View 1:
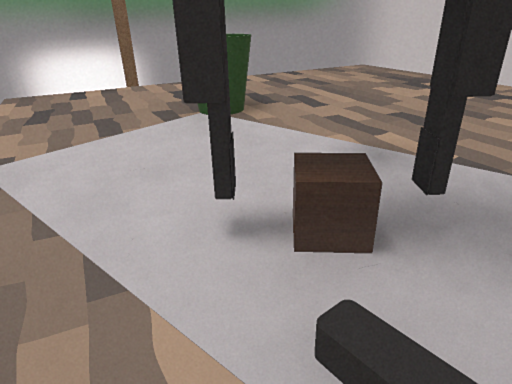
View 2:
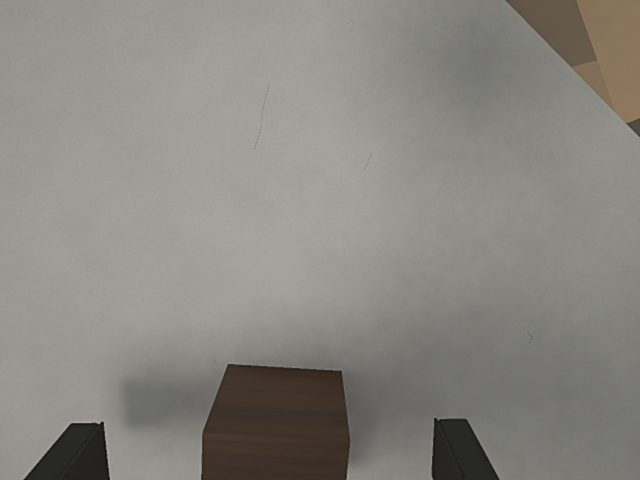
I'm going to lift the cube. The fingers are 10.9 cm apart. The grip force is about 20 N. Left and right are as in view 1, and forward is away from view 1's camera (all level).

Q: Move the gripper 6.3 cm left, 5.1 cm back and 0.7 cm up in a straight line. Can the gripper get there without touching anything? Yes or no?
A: No
